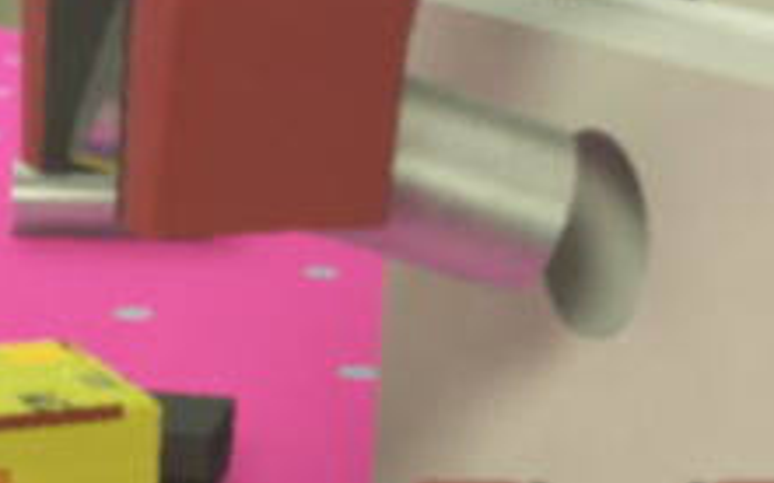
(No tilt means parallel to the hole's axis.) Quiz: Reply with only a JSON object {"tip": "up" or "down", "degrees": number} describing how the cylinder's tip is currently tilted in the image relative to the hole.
{"tip": "down", "degrees": 19}
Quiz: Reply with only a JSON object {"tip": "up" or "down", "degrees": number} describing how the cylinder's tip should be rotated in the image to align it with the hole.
{"tip": "up", "degrees": 19}
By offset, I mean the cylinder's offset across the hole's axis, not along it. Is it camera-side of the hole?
Yes.
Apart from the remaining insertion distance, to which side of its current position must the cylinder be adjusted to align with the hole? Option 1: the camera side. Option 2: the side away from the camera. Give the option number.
2
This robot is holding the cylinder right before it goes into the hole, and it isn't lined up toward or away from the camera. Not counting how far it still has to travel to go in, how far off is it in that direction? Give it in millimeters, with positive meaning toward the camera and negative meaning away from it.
+3.5 mm
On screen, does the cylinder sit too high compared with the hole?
Yes
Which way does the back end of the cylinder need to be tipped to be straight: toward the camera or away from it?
The back end needs to be tipped toward the camera.
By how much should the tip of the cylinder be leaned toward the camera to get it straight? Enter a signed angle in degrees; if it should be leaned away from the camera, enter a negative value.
-10°
